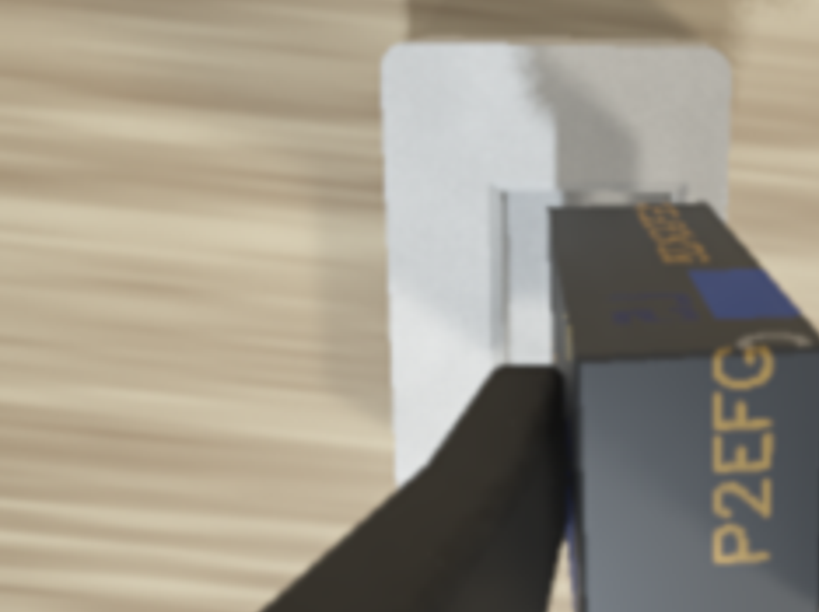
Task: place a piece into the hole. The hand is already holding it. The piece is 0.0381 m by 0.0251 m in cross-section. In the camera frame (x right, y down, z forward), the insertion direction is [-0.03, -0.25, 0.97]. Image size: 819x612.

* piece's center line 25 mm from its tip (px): (646, 369)
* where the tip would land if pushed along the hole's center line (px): (628, 294)
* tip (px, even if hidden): (629, 320)
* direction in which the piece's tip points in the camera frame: [-0.12, -0.25, 0.96]
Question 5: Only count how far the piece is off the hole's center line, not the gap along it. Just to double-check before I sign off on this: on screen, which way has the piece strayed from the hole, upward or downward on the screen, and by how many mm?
Upward, 3 mm
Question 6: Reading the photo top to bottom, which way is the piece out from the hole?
Toward the top
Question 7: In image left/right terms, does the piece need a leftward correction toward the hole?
Yes
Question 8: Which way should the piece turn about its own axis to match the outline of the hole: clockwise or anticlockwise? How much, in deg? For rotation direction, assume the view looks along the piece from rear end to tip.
clockwise, 1.6°
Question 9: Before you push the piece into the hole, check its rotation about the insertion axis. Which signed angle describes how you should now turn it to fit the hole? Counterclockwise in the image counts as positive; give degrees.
-1.6°
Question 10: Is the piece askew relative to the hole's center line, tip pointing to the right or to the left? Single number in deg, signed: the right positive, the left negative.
-5.2
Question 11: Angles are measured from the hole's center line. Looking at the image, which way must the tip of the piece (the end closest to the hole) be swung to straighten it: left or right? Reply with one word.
right
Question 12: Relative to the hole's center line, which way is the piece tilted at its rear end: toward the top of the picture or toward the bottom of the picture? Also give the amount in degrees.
down, 0.5°
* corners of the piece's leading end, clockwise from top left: (550, 210), (702, 205), (702, 424), (558, 431)
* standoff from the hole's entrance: 16 mm
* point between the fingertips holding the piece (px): (685, 448)
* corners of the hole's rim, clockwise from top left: (500, 192), (675, 194), (670, 430), (503, 429)
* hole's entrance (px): (587, 314)
